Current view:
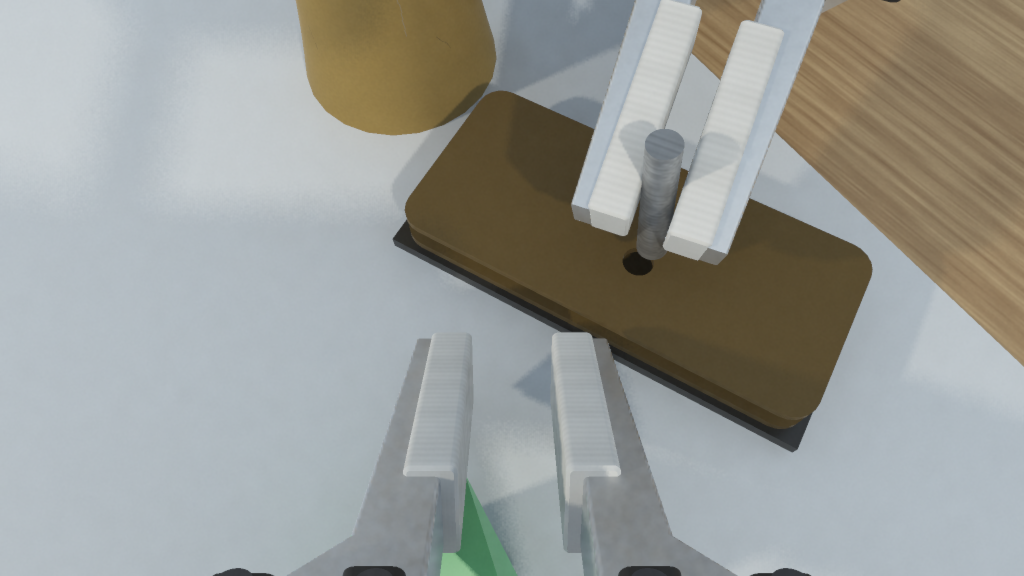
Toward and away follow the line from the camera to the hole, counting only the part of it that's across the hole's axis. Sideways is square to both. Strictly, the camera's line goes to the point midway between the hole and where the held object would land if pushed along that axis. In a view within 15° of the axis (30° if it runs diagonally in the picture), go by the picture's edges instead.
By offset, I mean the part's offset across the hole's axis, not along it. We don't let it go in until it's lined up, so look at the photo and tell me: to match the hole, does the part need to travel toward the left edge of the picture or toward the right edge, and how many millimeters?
Toward the left edge, 1.7 mm
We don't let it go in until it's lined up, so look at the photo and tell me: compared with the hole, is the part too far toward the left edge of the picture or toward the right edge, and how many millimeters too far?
Toward the right edge, 1.7 mm
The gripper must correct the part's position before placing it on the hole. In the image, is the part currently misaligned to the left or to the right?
To the right
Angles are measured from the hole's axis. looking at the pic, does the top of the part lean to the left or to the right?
left
